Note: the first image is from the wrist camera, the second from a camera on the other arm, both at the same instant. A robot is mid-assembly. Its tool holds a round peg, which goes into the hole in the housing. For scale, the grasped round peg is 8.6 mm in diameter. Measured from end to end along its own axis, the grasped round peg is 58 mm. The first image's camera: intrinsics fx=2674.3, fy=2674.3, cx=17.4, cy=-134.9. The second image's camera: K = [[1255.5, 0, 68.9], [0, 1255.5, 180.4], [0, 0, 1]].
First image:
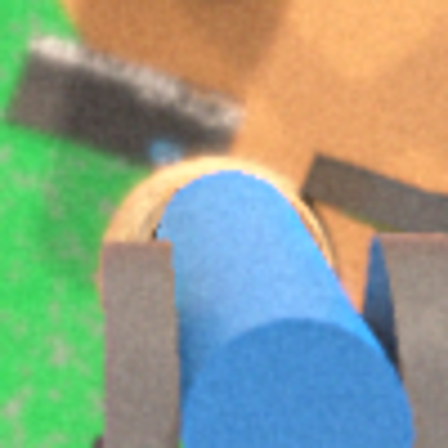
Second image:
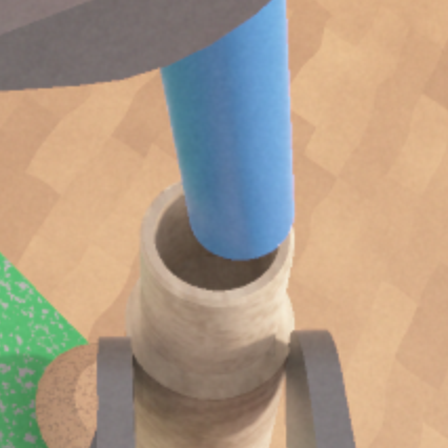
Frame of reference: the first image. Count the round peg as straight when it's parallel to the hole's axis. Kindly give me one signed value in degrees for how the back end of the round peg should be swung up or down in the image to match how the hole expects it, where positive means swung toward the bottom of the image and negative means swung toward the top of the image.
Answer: -8°

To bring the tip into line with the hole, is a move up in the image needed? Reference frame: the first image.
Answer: No

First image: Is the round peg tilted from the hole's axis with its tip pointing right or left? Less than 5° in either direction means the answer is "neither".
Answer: neither

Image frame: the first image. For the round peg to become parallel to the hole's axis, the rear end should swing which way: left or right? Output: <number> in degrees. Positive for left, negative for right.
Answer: 0
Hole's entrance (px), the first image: (227, 279)
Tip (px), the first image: (229, 243)
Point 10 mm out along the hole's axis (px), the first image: (233, 279)
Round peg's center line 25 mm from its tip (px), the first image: (251, 304)
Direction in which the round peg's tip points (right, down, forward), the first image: [0.03, 0.02, 1.00]
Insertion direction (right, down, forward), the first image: [0.04, 0.15, 0.99]
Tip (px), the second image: (241, 212)
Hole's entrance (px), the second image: (216, 235)
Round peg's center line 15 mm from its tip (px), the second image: (229, 117)
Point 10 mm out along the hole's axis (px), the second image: (222, 170)
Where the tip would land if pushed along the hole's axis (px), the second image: (239, 226)
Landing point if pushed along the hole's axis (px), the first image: (227, 243)

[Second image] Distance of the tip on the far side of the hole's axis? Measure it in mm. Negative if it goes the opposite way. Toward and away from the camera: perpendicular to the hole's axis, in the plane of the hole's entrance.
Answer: +1

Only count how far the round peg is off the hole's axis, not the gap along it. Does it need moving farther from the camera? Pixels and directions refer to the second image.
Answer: No.

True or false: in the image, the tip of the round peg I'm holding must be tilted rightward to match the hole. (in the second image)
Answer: False

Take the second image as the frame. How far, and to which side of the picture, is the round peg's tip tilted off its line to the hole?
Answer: 6° to the right
